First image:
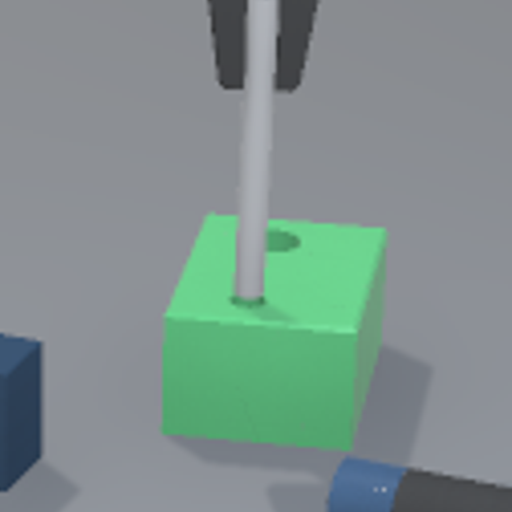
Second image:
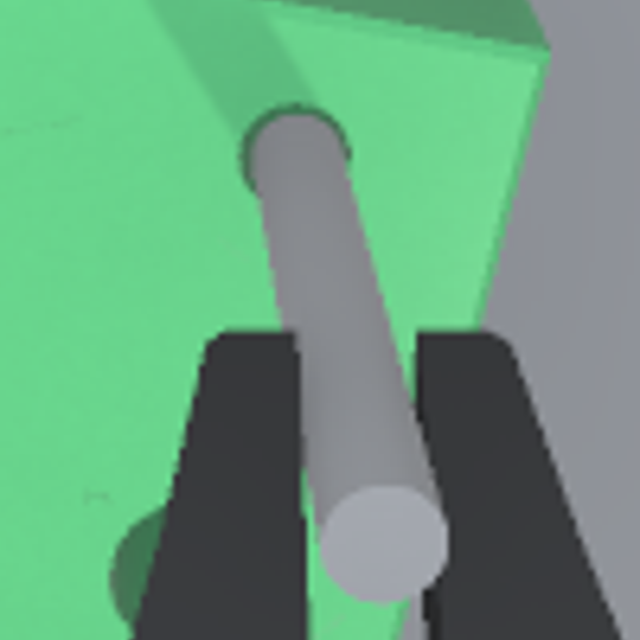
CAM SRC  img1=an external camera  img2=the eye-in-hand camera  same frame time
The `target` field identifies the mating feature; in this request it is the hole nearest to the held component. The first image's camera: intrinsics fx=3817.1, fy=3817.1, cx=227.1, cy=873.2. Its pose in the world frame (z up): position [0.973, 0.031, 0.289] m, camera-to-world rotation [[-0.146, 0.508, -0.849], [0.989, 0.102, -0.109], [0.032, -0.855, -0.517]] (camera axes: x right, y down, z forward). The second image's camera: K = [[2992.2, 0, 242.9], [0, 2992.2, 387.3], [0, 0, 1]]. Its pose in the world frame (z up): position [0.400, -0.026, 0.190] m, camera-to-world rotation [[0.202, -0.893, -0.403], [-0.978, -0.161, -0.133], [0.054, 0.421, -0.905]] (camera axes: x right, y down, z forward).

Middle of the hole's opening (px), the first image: (248, 300)
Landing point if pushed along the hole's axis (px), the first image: (248, 302)
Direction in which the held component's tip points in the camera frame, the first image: [-0.04, 0.82, 0.58]
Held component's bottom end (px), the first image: (248, 291)
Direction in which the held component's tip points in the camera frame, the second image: [-0.05, -0.36, 0.93]
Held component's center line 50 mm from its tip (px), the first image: (261, 27)

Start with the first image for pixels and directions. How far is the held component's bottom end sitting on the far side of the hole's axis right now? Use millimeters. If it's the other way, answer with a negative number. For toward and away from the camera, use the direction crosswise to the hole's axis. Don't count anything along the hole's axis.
-0.7

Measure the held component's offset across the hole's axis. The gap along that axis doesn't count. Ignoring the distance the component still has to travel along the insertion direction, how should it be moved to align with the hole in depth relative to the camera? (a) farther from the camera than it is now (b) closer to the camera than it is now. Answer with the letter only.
a
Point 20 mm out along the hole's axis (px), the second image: (320, 288)
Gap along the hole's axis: 1.9 mm

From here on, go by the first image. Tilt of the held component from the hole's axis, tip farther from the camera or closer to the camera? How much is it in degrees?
Farther, 4 degrees
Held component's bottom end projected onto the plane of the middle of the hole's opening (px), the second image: (294, 146)
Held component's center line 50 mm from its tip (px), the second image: (371, 487)
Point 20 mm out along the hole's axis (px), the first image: (252, 194)
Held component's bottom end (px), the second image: (297, 157)
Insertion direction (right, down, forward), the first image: [-0.03, 0.86, 0.52]

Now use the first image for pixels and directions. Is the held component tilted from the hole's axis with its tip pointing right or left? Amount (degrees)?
Left, 1 degree
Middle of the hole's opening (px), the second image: (294, 157)
